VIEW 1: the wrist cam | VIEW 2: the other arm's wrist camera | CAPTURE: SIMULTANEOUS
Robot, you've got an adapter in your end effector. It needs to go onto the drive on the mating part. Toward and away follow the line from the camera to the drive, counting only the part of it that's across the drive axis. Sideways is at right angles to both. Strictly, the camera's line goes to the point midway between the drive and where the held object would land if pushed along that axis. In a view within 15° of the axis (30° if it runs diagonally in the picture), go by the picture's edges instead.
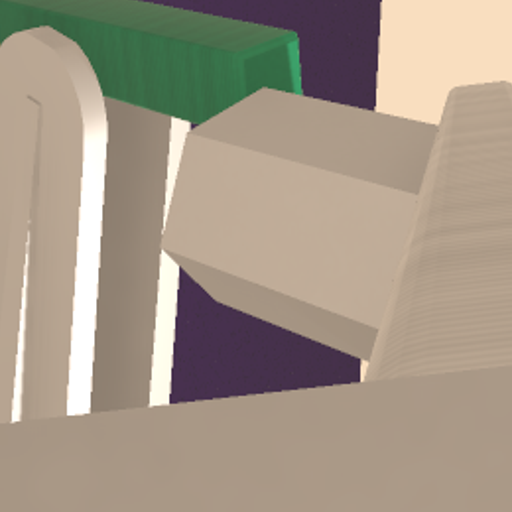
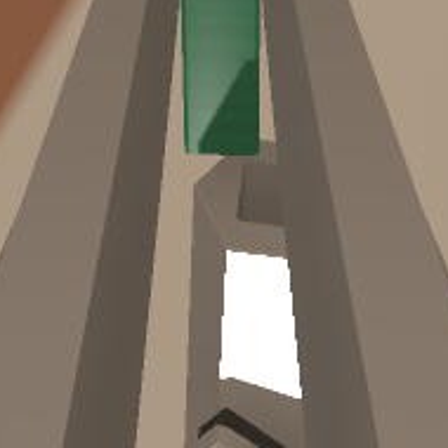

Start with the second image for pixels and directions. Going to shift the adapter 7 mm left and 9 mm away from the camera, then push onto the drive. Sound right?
No. Swing the adapter's rear end 3° right, pivoting on its leading end. Turn it 6° clockwise, as seen from its rear end. Then make that move, and slide it straight on.
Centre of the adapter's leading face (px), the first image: [238, 191]
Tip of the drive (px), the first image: [274, 84]
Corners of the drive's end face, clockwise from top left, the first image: [243, 59], [298, 39], [303, 108], [249, 132]
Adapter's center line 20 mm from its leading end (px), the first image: [391, 238]
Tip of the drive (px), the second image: [222, 133]
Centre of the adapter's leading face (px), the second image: [279, 194]
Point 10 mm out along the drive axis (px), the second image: [223, 192]
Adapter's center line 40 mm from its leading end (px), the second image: [262, 417]
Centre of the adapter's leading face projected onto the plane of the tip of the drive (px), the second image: [280, 185]
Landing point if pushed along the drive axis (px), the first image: [229, 188]
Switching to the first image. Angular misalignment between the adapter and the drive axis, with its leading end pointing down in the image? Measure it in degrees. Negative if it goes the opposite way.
1
